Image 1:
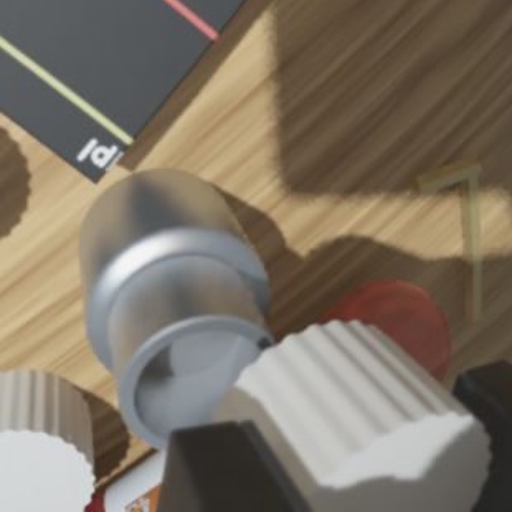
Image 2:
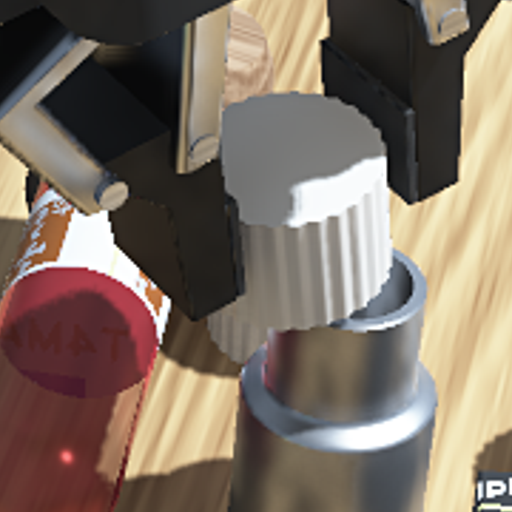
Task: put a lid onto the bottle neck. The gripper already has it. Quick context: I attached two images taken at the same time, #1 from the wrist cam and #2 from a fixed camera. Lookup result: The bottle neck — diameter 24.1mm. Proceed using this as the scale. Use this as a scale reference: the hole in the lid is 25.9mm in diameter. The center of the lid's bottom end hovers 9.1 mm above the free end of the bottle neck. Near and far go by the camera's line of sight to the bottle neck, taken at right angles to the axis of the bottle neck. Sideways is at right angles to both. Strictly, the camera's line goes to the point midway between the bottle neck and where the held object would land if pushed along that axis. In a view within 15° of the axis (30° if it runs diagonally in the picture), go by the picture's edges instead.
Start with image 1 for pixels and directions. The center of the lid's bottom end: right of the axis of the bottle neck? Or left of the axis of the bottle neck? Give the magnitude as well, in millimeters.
11.8 mm right
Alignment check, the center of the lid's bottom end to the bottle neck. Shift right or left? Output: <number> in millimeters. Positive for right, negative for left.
-11.8
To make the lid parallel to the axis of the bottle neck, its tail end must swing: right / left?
left
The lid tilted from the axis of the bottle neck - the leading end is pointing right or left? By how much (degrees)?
10 deg left
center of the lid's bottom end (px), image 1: (307, 420)
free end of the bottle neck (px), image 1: (202, 391)
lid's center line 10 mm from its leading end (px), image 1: (342, 465)
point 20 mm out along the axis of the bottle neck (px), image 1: (229, 487)
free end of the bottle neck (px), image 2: (350, 280)
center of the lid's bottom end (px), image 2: (292, 261)
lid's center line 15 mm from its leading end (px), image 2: (286, 188)
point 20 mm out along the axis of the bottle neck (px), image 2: (362, 175)
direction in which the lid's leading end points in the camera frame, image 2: [0.08, 0.75, 0.66]
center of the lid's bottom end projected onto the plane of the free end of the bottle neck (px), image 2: (287, 308)
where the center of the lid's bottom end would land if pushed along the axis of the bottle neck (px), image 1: (289, 381)
